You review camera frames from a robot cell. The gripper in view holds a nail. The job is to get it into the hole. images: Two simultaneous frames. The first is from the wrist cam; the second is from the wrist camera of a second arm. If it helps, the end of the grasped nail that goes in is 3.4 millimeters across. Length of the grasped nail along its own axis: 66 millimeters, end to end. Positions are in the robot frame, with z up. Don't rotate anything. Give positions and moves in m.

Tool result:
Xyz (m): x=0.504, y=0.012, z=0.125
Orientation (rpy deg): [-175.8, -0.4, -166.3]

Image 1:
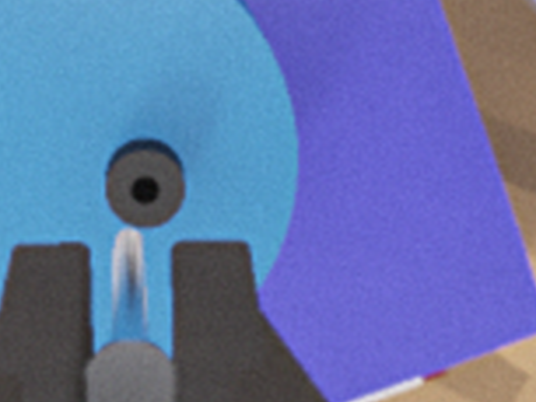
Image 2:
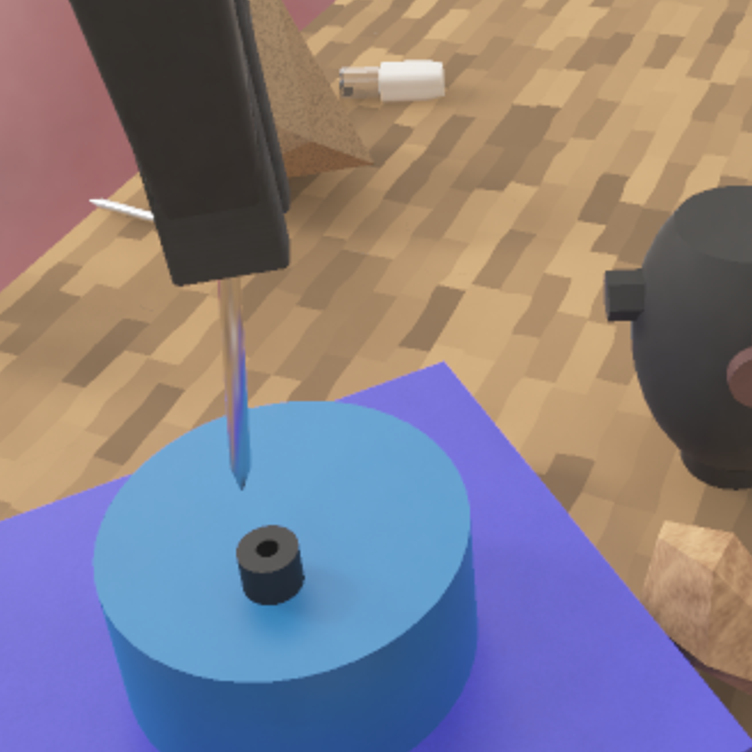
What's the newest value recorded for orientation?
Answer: [-175.8, -0.4, -166.3]
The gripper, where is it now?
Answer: x=0.504, y=0.012, z=0.125
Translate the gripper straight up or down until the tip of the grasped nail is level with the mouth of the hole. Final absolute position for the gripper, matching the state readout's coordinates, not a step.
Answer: x=0.504, y=0.012, z=0.113
